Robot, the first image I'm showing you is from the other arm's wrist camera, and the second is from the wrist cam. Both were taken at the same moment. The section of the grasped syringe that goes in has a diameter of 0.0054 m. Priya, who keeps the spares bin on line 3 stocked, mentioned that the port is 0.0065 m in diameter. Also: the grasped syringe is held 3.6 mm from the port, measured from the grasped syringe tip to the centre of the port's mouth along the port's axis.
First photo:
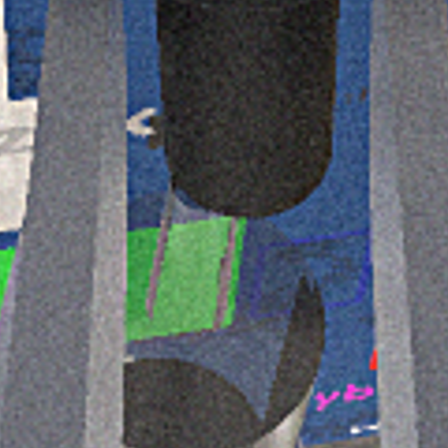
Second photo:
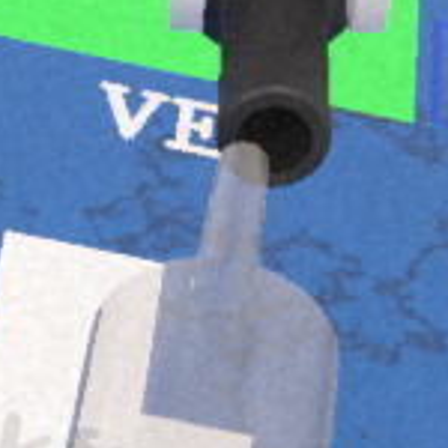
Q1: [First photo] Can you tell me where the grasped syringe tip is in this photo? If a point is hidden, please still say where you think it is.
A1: (206, 178)
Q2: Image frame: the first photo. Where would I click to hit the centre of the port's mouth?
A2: (248, 148)
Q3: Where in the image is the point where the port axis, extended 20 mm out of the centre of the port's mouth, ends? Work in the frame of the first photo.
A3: (249, 302)
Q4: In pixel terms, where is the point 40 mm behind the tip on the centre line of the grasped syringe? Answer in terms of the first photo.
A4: (171, 401)
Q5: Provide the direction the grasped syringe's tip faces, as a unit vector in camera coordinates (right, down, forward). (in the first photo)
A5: [0.07, -0.47, -0.88]
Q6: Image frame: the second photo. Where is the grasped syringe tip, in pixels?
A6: (243, 163)
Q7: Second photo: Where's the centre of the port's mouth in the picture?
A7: (273, 140)
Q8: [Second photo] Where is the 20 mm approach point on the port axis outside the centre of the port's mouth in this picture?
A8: (273, 281)
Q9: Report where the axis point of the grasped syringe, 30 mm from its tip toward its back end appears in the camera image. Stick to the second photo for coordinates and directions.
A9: (203, 415)
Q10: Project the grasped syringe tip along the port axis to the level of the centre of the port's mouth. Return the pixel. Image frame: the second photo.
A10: (244, 140)
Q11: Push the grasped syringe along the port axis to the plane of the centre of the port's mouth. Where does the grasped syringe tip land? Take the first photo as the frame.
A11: (205, 148)
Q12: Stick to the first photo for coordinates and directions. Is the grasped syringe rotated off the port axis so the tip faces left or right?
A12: right
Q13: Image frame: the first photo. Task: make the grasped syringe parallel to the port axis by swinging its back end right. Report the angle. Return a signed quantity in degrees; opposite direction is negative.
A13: 5
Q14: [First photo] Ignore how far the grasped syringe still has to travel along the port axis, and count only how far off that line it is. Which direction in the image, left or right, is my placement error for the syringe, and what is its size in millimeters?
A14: Left, 2.5 mm
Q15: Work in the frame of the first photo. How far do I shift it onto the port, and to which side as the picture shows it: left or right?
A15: 2.5 mm to the right
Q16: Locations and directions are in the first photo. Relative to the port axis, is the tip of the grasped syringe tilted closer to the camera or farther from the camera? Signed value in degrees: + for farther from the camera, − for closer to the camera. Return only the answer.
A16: -5
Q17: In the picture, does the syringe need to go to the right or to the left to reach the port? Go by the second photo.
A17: It needs to go to the right.
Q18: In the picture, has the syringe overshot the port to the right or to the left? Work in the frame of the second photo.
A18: It has overshot to the left.
